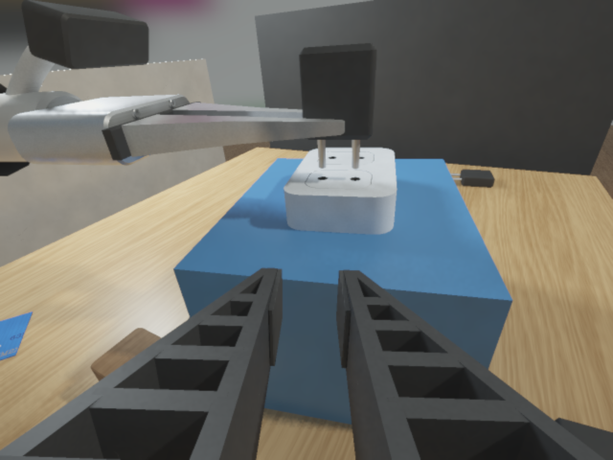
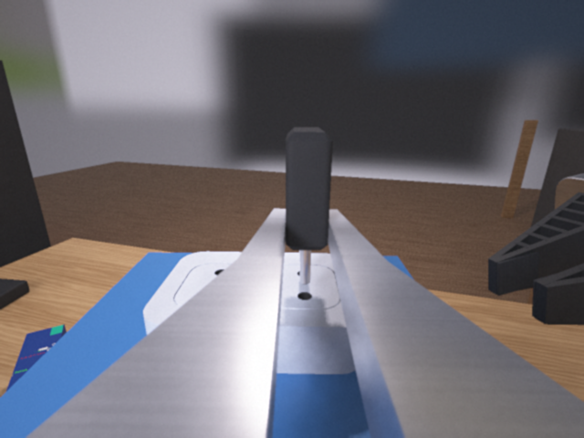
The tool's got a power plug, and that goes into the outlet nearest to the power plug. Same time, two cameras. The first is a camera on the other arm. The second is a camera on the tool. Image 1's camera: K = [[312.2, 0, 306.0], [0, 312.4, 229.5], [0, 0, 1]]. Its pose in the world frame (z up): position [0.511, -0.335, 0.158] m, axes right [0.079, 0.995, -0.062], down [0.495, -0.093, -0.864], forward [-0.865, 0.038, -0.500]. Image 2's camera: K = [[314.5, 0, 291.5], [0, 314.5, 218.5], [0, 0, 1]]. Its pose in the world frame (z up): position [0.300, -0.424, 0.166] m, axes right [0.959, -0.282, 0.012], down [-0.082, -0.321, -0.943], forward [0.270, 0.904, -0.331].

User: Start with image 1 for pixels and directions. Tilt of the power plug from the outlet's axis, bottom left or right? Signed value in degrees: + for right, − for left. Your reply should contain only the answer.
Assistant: 0
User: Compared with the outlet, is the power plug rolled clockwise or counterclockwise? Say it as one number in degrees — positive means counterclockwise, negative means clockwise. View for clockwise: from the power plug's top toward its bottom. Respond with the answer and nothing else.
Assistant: 0
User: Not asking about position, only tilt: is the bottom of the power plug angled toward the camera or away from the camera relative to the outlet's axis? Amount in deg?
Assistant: 0°
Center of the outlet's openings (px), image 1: (338, 178)
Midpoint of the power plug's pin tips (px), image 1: (338, 167)
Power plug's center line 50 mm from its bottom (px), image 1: (338, 69)
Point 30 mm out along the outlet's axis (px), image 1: (338, 125)
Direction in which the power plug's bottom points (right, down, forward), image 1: [0.06, 0.87, 0.50]
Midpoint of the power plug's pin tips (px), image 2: (304, 271)
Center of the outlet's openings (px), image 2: (304, 284)
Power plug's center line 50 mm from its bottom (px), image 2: (307, 157)
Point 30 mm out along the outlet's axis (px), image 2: (305, 221)
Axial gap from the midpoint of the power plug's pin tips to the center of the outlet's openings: 6.4 mm
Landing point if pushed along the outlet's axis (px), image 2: (304, 284)
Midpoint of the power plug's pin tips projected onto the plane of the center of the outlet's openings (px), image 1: (338, 178)
